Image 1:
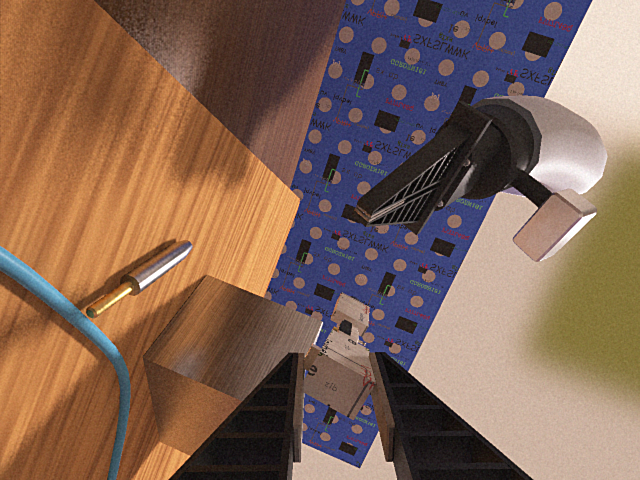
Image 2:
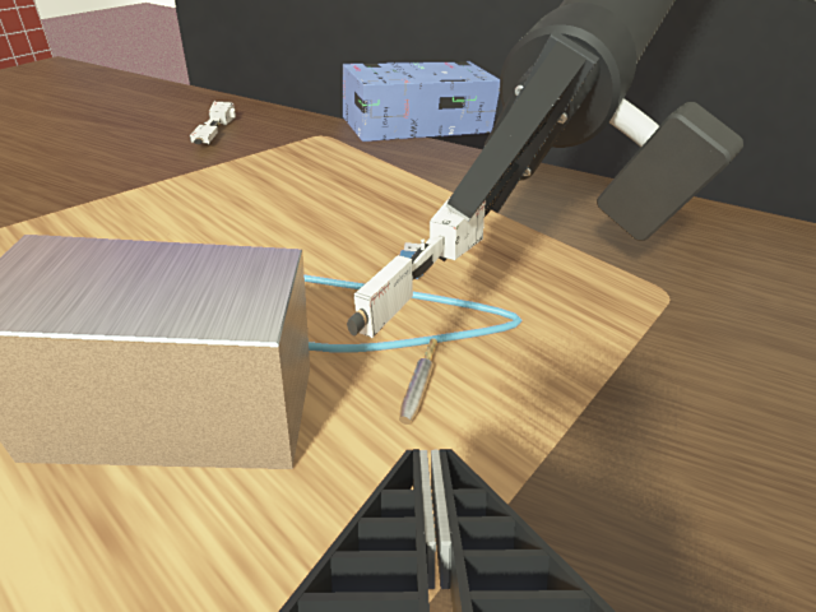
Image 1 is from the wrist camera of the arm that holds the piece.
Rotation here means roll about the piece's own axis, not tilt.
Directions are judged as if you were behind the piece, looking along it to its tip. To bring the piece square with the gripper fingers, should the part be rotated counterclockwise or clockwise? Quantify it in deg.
27° counterclockwise

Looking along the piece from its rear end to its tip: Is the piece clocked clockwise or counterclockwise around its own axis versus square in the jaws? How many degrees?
27° clockwise

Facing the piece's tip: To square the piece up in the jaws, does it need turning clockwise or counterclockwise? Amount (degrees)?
27° clockwise
